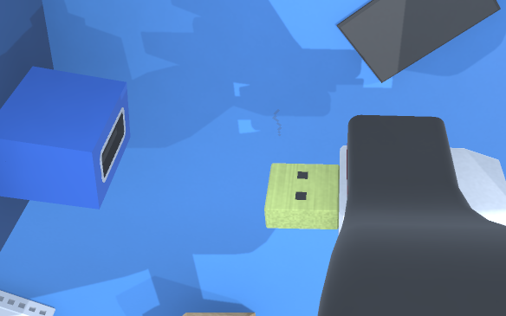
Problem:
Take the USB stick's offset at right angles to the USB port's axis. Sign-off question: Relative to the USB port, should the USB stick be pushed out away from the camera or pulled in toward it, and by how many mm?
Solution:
Out away from the camera, 5.4 mm
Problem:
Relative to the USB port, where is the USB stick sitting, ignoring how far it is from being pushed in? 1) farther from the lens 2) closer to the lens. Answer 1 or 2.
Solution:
2
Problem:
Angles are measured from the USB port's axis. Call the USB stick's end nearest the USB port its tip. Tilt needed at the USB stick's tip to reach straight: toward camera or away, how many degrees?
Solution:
Toward, 8°
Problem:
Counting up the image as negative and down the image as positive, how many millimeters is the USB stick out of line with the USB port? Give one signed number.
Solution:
+4.7 mm
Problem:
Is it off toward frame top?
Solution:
No
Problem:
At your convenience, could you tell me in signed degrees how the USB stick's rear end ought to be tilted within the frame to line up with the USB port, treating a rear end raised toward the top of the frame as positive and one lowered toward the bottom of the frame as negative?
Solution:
-7°
